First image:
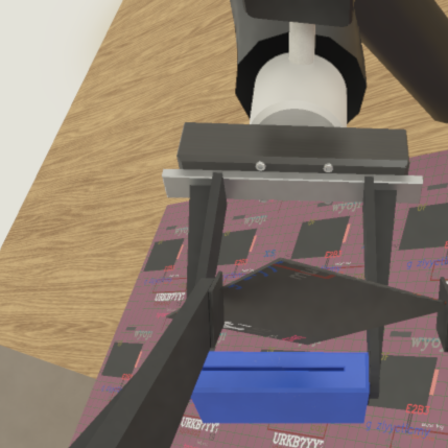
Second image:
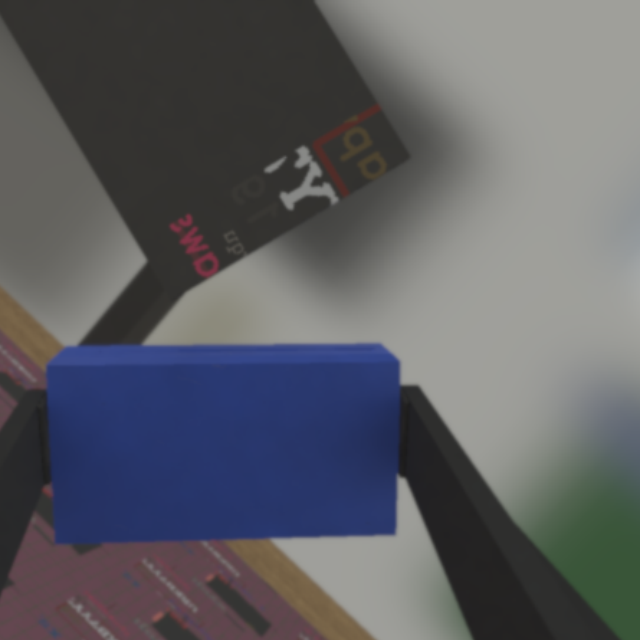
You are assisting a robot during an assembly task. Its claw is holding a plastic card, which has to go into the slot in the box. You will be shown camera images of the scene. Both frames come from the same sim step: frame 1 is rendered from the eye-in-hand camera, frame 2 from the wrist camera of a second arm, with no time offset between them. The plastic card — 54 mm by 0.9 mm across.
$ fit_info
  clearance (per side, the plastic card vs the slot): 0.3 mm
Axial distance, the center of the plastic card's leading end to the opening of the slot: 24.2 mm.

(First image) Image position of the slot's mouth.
[273, 368]

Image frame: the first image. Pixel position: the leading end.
[240, 331]

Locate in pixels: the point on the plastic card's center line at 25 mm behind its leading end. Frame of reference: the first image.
[271, 320]

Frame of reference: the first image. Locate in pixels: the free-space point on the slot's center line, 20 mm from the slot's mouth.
[270, 346]

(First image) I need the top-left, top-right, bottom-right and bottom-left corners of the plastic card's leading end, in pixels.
[170, 316], [304, 342], [303, 344], [169, 318]

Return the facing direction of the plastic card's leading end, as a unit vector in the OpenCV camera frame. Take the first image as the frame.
[-0.57, 0.20, 0.80]

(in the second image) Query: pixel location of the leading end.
[291, 229]

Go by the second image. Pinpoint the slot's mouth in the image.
[239, 350]

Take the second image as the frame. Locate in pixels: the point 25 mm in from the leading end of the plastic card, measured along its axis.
[225, 120]

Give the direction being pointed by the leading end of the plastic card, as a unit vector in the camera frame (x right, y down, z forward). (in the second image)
[0.52, 0.85, -0.04]

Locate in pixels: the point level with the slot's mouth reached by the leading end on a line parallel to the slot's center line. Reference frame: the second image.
[291, 352]

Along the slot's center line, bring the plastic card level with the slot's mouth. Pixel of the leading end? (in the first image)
[247, 358]

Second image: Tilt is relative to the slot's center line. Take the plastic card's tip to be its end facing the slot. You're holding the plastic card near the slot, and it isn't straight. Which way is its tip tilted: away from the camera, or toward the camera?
toward

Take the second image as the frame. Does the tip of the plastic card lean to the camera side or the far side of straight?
It leans to the camera side, by 16°.

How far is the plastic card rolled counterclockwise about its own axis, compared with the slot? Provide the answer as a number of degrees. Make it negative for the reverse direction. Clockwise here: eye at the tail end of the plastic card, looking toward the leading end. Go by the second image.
-1

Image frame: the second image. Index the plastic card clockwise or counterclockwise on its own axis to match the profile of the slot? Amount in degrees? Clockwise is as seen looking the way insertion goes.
counterclockwise, 1 degree

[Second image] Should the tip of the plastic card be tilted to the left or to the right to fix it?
The tip should be tilted to the left.

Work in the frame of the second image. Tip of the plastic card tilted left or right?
Right

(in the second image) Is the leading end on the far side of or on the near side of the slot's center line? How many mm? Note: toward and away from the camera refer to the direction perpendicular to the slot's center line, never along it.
near side, 4 mm

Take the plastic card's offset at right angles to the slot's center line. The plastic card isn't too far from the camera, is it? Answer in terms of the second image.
No, it isn't.

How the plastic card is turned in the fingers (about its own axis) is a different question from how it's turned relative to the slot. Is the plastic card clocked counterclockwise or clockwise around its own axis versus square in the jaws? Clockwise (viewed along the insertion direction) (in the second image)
clockwise
